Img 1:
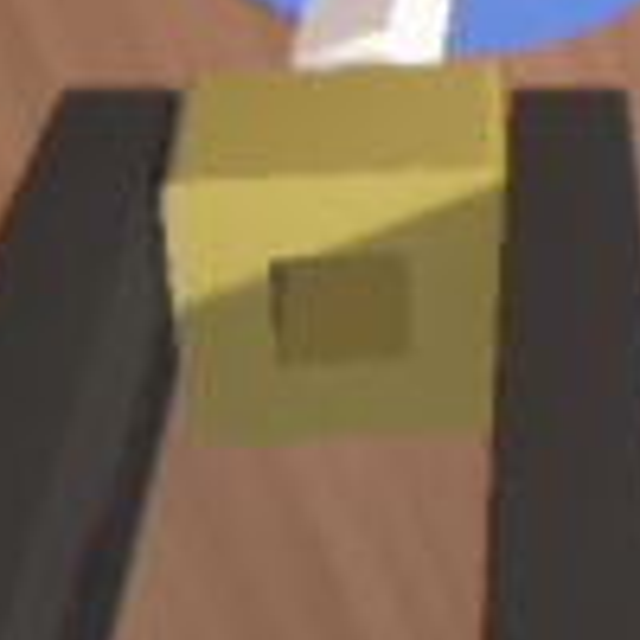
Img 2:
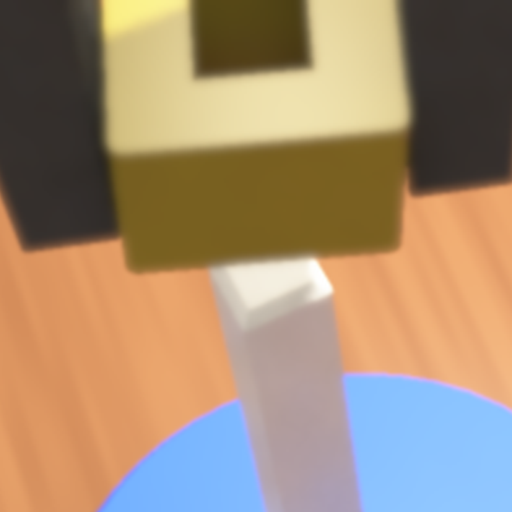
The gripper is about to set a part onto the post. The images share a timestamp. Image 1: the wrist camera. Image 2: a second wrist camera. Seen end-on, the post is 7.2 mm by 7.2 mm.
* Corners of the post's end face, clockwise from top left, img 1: (307, 75), (380, 54), (410, 115), (338, 136)
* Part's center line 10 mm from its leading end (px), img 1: (341, 301)
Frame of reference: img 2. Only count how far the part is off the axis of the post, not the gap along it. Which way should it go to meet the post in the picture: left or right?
Left
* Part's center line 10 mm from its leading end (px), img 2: (250, 40)
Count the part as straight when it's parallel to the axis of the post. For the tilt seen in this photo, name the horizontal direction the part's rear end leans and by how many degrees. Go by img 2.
Right, 6°
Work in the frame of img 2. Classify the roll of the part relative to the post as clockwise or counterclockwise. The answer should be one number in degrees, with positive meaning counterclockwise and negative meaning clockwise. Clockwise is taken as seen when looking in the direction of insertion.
-20
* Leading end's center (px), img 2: (256, 160)
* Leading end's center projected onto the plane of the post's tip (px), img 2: (274, 262)
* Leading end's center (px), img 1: (347, 190)
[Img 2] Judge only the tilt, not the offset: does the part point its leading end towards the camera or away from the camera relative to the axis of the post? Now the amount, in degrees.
1° towards
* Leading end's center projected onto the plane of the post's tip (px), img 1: (367, 89)
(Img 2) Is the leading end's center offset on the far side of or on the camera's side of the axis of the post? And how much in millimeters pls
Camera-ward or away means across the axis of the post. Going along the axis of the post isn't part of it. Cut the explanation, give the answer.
0.5 mm to the far side
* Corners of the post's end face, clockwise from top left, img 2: (221, 259), (285, 230), (313, 279), (249, 309)
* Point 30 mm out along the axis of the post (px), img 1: (286, 443)
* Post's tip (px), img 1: (359, 95)
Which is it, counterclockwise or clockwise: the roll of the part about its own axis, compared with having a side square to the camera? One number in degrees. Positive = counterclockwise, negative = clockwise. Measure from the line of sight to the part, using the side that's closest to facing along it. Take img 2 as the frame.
1
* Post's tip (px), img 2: (267, 269)
